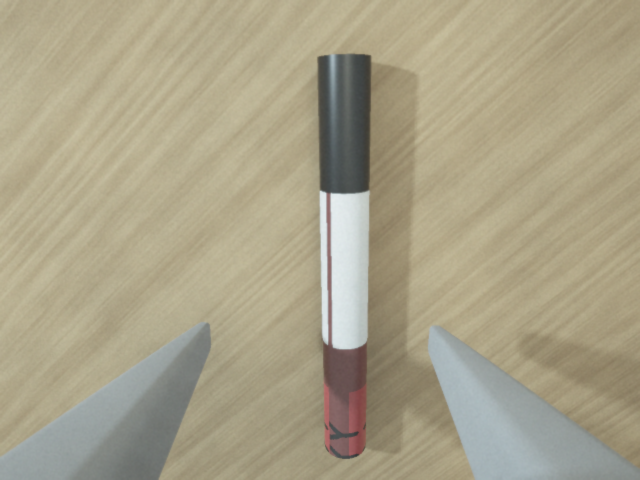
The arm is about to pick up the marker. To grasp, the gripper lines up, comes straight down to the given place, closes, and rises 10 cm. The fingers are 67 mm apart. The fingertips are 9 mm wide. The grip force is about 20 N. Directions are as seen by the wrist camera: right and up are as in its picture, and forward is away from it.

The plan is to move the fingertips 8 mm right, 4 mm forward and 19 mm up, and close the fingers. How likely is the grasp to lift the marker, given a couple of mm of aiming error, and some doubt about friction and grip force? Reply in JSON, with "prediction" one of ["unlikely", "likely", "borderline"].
{"prediction": "unlikely"}
